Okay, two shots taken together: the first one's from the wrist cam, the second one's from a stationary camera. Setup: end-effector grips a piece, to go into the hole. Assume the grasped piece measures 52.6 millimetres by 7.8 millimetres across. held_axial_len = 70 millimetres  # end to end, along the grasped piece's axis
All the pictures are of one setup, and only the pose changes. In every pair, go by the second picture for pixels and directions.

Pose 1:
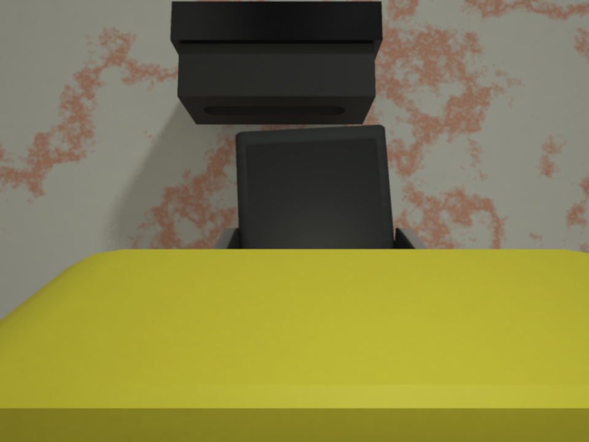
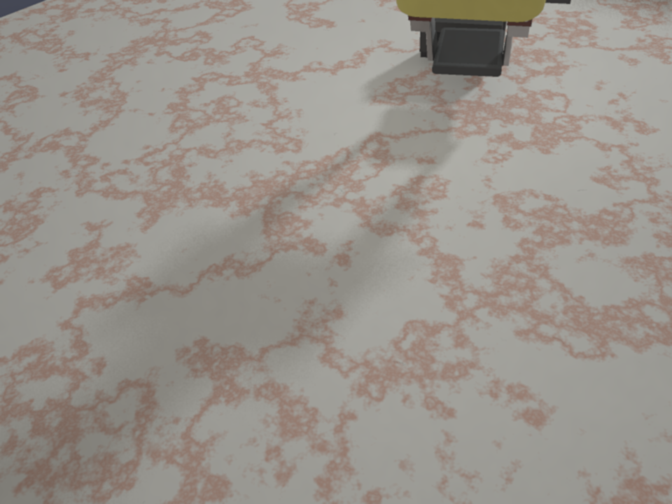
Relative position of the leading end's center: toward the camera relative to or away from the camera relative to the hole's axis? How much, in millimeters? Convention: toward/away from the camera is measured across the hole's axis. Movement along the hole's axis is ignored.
Toward, 13.5 mm
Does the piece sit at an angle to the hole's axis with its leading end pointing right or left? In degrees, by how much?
Left, 3°
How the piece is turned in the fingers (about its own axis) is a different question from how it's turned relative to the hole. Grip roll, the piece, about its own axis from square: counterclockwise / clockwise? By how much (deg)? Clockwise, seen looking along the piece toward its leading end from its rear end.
0°
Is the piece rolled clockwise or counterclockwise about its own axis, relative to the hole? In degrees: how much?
0°
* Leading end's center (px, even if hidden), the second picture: (472, 32)
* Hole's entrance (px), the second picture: (457, 38)
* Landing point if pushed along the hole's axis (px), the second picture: (474, 26)
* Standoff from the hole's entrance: 11.9 mm

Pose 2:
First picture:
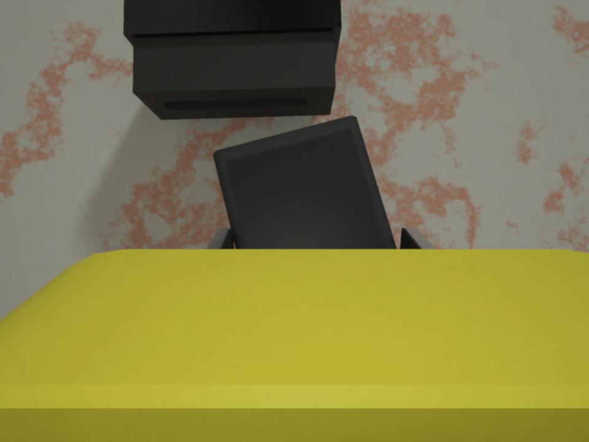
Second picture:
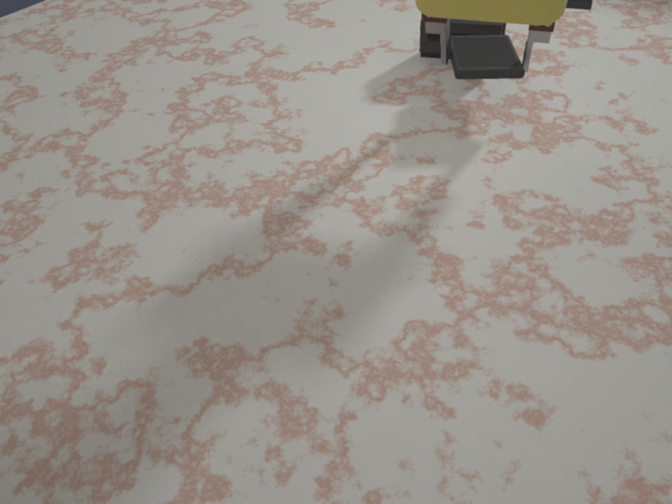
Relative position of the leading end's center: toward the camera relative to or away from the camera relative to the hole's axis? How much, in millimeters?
Toward, 9.7 mm
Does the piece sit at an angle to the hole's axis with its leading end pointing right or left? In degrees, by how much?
Left, 13°
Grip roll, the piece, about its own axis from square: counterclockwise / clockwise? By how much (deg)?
0°
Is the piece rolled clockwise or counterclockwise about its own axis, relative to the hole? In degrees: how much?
Clockwise, 1°
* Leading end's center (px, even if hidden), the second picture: (477, 39)
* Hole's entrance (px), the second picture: (457, 38)
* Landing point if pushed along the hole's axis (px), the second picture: (479, 32)
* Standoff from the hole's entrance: 14.6 mm

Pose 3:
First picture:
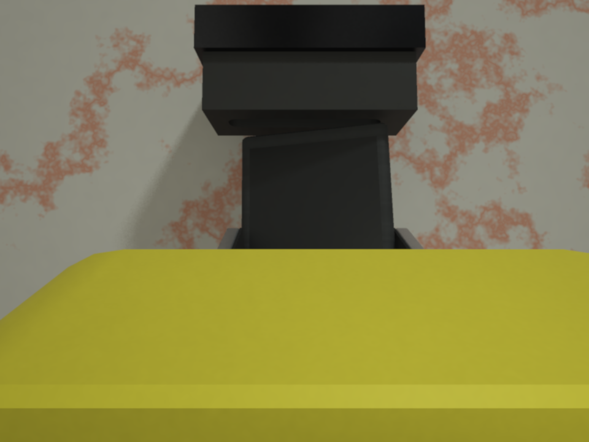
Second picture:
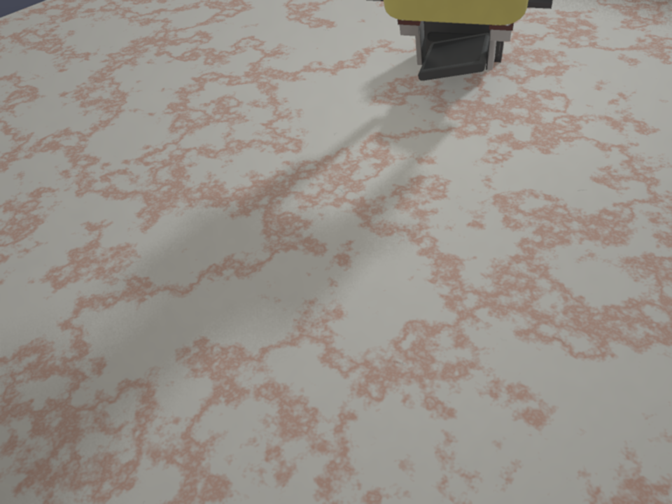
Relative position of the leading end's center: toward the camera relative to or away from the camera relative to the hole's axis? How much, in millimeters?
Away, 1.0 mm
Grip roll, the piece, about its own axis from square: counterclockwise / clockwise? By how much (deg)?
Counterclockwise, 13°
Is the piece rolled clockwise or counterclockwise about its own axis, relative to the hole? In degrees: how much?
Counterclockwise, 13°
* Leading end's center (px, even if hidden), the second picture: (460, 41)
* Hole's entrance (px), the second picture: (457, 38)
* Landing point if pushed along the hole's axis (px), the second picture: (461, 40)
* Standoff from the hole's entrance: 3.1 mm

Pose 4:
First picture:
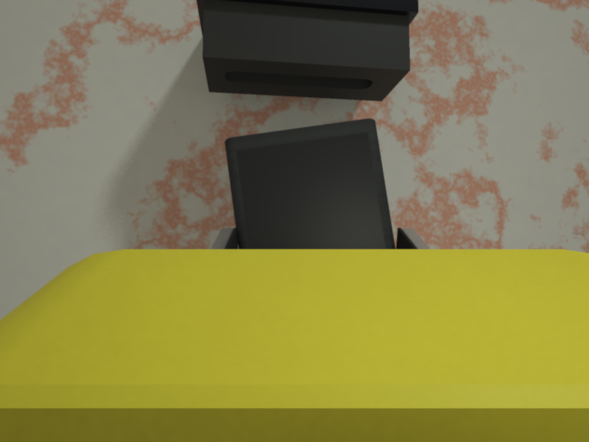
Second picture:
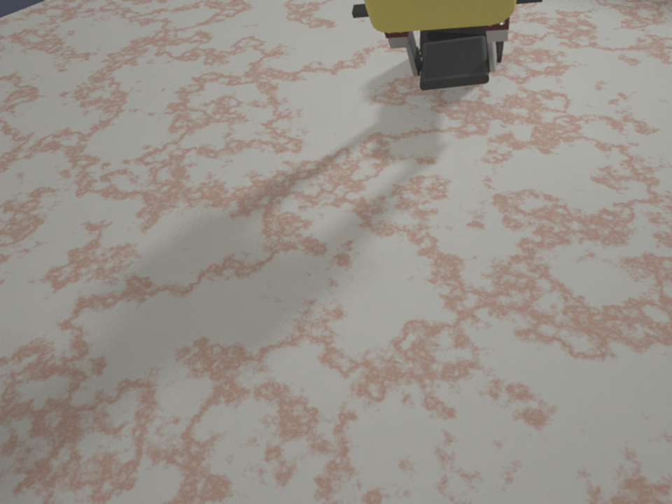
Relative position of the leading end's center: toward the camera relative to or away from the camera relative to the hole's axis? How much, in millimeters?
Toward, 4.1 mm
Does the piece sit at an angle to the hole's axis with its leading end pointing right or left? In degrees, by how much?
Left, 8°
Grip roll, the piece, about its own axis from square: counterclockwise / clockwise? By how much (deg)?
0°
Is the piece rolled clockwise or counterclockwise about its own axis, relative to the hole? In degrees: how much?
Counterclockwise, 8°
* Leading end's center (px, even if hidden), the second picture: (454, 43)
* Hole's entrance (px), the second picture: (457, 38)
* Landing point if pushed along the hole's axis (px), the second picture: (457, 33)
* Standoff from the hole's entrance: 19.9 mm

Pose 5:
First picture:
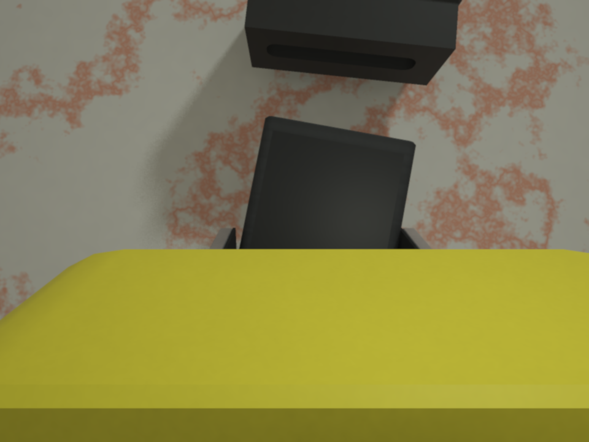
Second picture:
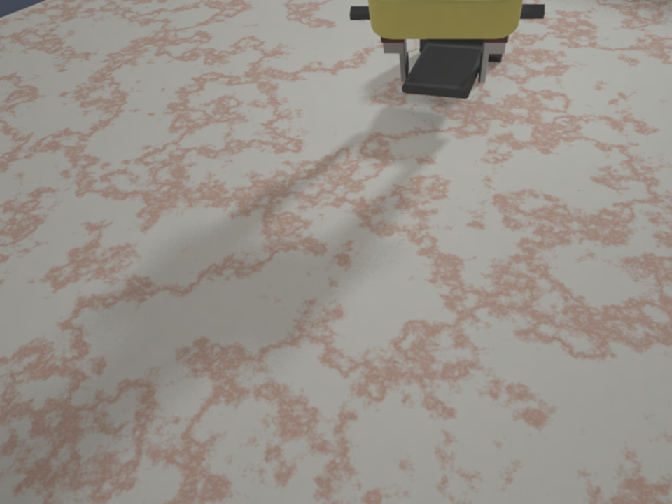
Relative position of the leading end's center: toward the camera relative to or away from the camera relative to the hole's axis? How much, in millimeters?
Toward, 3.5 mm
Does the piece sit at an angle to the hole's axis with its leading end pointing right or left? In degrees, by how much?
Right, 4°
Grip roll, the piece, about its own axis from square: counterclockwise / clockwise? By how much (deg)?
Counterclockwise, 2°
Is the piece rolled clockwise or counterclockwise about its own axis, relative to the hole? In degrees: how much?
Counterclockwise, 2°
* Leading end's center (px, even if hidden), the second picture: (455, 49)
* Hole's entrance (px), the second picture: (457, 38)
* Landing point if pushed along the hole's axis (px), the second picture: (460, 34)
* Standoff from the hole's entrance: 28.2 mm
